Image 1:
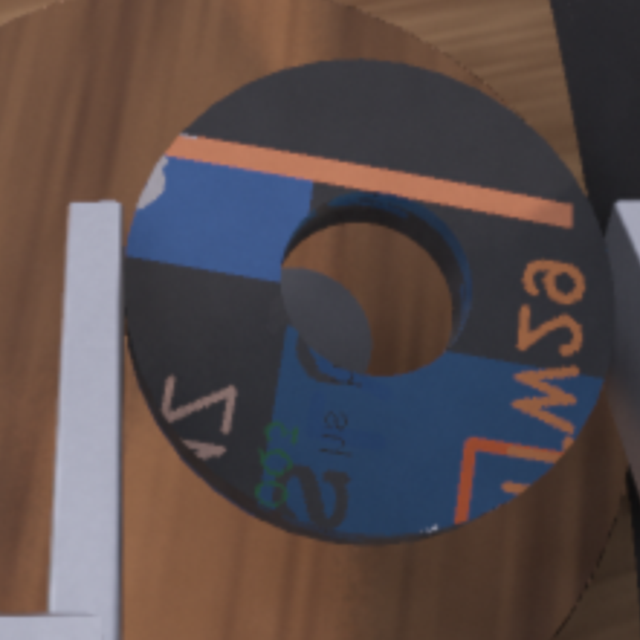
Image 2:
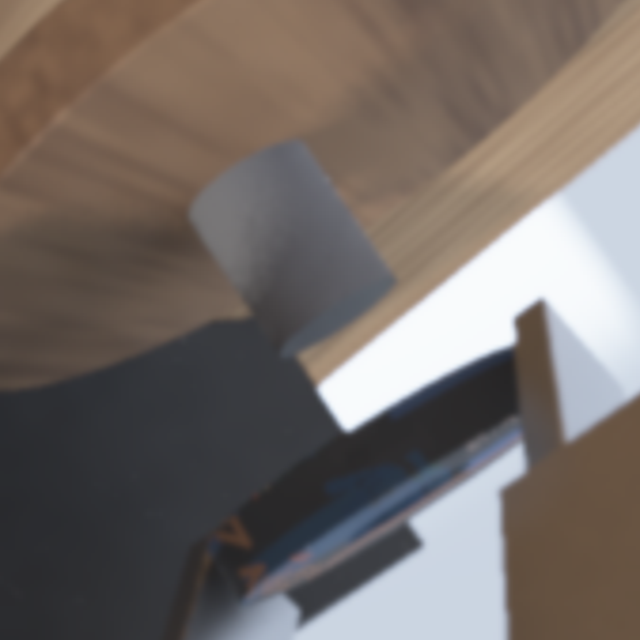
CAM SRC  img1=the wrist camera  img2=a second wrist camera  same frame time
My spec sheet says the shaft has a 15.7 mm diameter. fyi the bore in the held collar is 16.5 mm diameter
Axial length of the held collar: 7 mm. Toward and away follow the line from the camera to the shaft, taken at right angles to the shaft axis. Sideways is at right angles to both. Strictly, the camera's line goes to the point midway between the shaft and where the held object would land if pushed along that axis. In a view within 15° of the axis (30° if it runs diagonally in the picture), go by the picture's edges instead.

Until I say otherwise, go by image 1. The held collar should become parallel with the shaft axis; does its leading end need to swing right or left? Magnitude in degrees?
right, 1.3 degrees
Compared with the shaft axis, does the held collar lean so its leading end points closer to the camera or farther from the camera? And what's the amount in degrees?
farther, 2.6 degrees
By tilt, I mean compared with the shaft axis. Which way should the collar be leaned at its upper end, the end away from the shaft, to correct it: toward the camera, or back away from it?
Back away from it
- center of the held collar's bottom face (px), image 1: (363, 308)
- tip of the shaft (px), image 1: (294, 339)
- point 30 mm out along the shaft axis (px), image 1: (335, 210)
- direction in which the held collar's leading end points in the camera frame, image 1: [0.02, 0.32, 0.95]
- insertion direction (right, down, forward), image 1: [0.03, 0.36, 0.93]
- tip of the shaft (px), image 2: (338, 318)
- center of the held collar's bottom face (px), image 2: (372, 448)
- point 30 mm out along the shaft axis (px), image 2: (491, 540)
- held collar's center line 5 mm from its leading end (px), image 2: (396, 486)
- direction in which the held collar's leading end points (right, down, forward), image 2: [-0.55, -0.81, 0.23]
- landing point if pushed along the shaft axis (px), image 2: (300, 342)
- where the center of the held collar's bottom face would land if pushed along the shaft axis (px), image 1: (340, 360)
